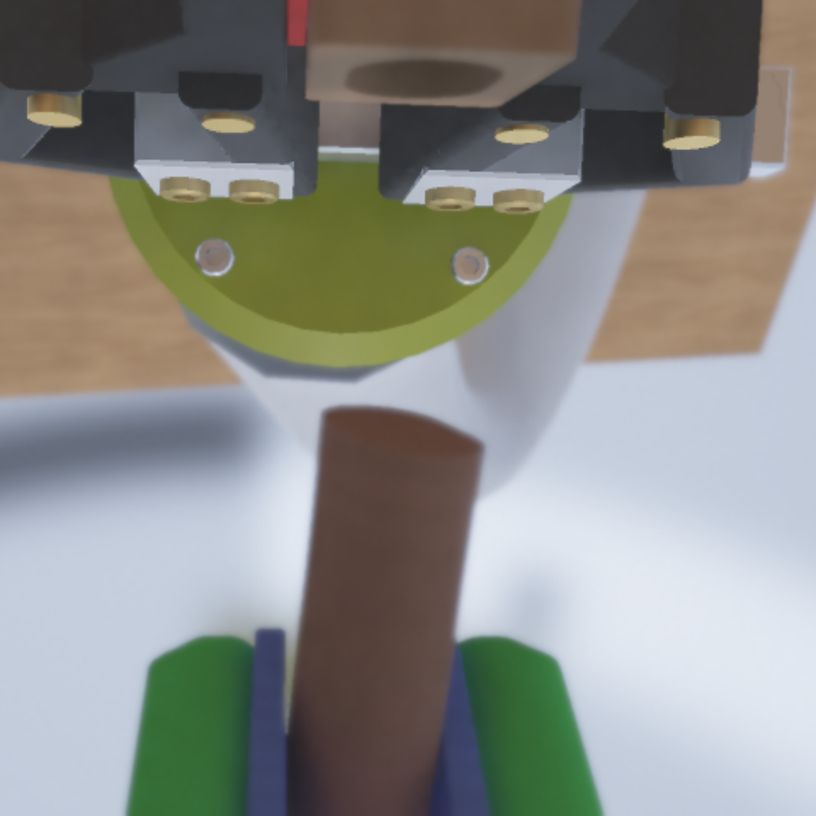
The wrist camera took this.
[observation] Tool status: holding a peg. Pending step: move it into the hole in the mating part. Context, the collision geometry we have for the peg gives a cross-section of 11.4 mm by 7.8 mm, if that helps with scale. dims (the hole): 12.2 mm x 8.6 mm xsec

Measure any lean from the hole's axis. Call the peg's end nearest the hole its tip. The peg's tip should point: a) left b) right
a
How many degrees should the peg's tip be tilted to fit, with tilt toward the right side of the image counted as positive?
-4°
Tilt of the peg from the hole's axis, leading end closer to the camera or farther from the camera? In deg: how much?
1° closer
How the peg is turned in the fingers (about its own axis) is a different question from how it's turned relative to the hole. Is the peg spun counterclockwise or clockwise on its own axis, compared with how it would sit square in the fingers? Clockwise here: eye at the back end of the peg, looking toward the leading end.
clockwise
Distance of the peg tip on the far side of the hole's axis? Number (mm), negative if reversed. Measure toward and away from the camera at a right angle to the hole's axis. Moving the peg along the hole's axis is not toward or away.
-3.4
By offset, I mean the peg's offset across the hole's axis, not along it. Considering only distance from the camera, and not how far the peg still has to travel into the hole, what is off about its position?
It is too close to the camera
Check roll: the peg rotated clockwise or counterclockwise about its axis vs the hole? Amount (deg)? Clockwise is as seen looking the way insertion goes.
22° clockwise
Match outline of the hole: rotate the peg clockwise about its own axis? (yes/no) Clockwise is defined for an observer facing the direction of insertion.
no
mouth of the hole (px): [420, 81]
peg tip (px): [399, 427]
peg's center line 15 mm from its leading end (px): [369, 659]
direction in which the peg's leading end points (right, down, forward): [0.10, -0.97, -0.22]
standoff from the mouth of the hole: 19.7 mm
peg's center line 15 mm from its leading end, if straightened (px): [385, 664]
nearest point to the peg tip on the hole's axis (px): [400, 415]
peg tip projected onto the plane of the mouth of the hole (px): [420, 69]
